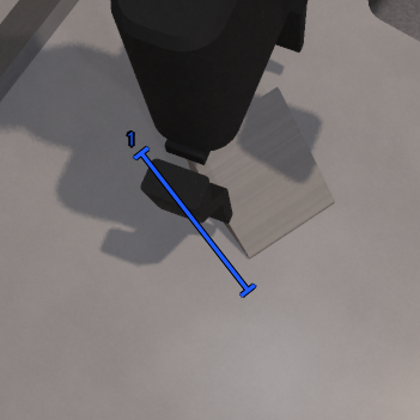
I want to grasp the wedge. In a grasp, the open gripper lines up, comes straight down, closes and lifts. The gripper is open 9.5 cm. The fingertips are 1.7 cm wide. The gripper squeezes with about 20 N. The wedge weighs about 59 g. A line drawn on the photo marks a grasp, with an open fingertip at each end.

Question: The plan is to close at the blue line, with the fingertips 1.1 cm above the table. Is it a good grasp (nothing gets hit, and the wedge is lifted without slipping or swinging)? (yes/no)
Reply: no
